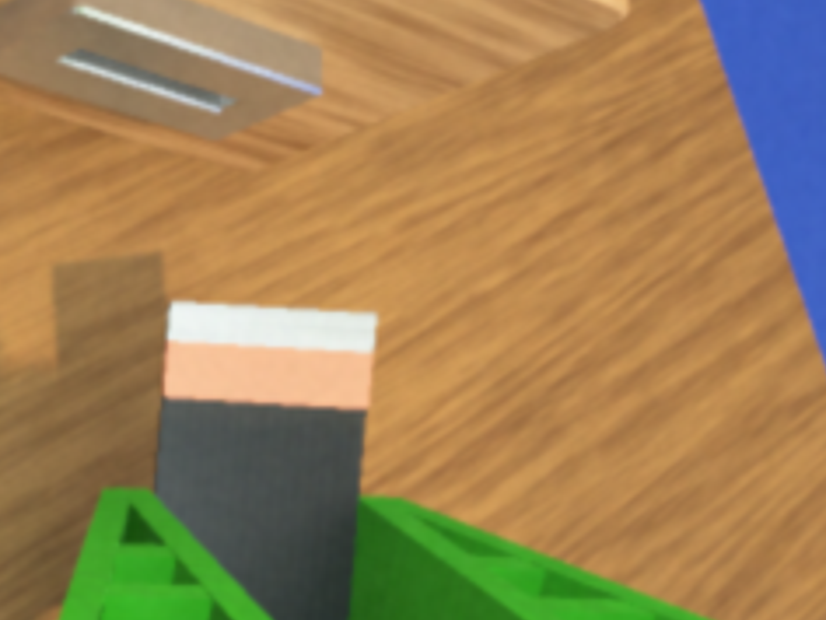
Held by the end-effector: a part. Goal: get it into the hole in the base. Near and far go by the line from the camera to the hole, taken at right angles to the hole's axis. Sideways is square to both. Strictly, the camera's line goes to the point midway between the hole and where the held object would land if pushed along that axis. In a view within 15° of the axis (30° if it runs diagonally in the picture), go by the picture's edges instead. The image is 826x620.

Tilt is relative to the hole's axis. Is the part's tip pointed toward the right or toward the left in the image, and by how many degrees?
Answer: Toward the right, 5°
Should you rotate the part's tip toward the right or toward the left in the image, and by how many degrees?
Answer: Toward the left, 5°
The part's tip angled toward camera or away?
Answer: toward
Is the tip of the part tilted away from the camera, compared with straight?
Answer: No
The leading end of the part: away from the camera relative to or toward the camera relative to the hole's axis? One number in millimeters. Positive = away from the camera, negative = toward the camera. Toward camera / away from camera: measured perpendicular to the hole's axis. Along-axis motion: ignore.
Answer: +12
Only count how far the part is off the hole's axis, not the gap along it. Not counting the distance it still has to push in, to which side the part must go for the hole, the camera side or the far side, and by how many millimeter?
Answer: To the camera side, 12 mm.
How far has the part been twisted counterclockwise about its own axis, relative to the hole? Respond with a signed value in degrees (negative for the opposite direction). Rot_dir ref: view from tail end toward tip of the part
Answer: +31
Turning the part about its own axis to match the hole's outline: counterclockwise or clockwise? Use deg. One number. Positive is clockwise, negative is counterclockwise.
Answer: +31
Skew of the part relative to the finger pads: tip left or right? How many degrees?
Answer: 2° right
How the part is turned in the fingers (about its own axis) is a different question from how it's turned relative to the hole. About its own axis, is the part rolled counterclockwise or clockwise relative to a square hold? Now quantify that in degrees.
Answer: 1° counterclockwise
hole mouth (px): (152, 81)
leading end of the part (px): (271, 309)
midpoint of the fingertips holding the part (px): (238, 558)
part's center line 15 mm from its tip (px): (259, 450)
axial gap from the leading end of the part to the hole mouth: 21 mm
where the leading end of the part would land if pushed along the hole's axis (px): (269, 117)
